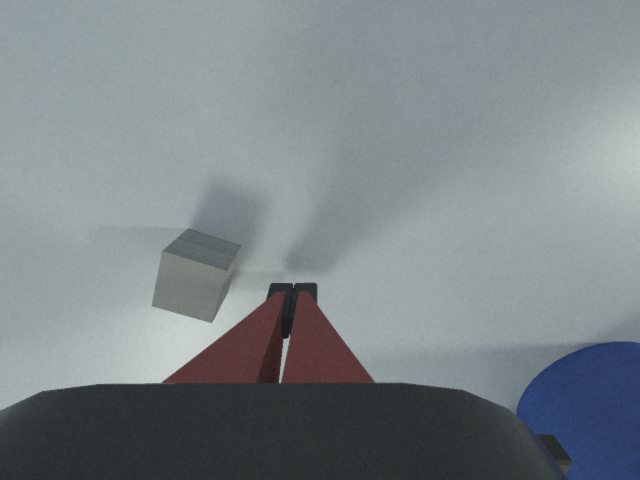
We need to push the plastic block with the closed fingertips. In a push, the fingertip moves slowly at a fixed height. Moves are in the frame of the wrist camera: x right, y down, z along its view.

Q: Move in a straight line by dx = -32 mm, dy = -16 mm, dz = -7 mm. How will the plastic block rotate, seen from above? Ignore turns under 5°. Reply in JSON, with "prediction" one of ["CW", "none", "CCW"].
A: {"prediction": "CCW"}
